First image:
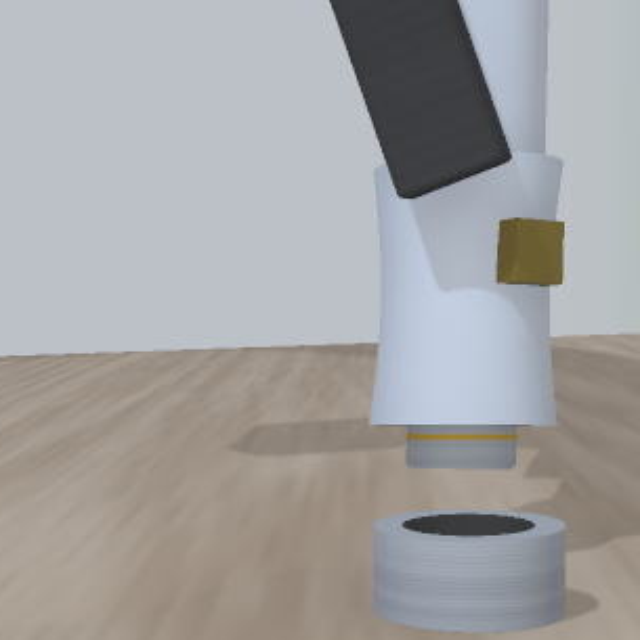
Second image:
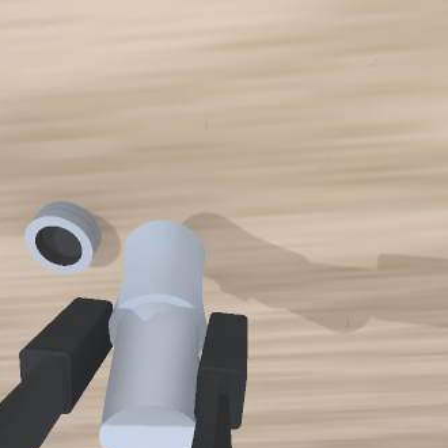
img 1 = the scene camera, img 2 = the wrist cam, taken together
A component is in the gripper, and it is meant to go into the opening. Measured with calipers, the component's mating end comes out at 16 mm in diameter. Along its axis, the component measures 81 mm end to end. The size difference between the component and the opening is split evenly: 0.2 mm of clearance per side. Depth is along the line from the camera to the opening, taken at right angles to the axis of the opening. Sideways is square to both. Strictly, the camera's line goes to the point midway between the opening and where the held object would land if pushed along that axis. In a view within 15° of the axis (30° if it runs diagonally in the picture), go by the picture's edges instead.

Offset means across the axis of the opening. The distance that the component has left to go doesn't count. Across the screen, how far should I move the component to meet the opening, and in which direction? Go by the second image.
32 mm to the left

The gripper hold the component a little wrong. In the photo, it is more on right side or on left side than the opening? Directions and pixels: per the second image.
Right side

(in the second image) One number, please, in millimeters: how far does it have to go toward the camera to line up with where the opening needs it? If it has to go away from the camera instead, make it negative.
-22 mm

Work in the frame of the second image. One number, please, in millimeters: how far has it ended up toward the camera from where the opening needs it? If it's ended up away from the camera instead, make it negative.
+22 mm
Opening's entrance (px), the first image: [467, 524]
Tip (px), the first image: [460, 468]
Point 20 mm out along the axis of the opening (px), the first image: [467, 370]
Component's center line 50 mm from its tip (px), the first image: [467, 139]
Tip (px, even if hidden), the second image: [165, 245]
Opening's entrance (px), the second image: [58, 246]
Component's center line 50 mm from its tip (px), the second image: [157, 343]
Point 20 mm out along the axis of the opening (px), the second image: [38, 278]
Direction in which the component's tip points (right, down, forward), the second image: [-0.10, -0.65, 0.75]
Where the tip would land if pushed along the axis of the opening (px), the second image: [166, 243]
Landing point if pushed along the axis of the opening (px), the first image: [460, 480]

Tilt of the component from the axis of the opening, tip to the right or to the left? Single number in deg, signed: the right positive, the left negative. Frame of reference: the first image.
-1
